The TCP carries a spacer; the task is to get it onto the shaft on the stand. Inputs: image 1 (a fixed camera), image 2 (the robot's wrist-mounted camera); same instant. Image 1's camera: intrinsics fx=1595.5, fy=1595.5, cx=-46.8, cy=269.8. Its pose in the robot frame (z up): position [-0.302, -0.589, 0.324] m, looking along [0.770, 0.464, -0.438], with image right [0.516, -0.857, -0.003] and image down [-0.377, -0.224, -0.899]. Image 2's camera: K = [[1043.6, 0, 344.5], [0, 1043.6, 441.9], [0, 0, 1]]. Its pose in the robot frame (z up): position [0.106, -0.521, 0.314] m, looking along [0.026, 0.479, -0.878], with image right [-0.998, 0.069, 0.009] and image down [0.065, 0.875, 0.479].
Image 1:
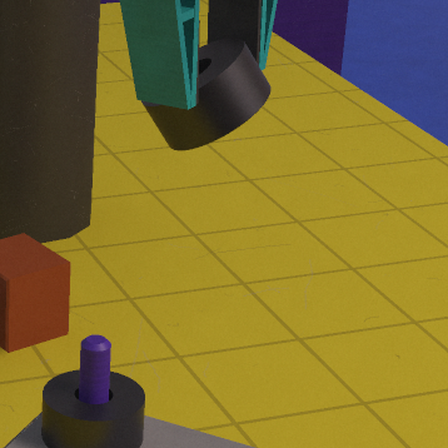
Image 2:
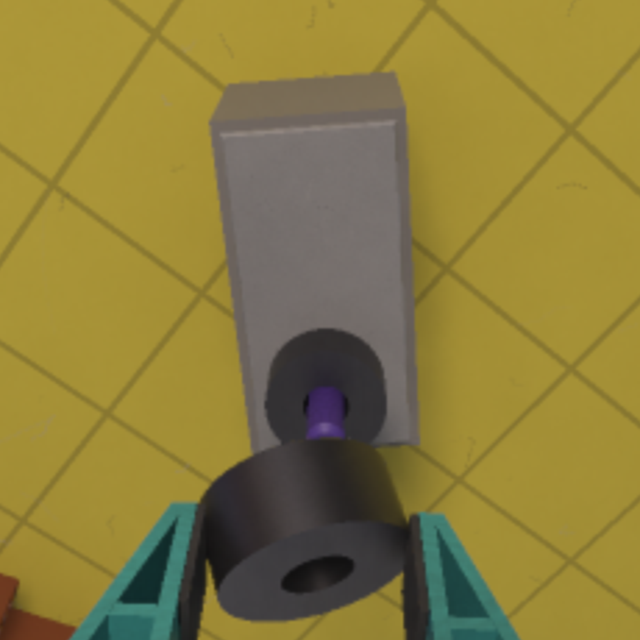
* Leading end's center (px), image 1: [219, 116]
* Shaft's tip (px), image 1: [96, 339]
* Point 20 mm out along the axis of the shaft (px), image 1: [98, 284]
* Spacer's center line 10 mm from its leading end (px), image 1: [202, 88]
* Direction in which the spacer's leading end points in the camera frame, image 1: [0.54, 0.77, 0.32]
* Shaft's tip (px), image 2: [325, 442]
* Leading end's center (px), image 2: [293, 493]
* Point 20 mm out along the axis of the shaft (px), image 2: [324, 481]
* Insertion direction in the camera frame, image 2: [-0.01, -0.48, 0.88]
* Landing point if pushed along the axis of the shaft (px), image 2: [305, 315]
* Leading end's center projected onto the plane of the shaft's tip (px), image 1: [200, 364]
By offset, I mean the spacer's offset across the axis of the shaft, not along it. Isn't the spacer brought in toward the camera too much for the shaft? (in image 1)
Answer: Yes
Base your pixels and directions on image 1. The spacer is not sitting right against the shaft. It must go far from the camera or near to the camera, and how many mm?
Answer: Far from the camera, by 12.3 mm.
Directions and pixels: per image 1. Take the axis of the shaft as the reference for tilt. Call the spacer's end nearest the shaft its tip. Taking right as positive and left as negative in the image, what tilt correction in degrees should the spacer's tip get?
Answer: -33°
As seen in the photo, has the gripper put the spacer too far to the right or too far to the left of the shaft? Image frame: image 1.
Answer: It has put it too far to the right.
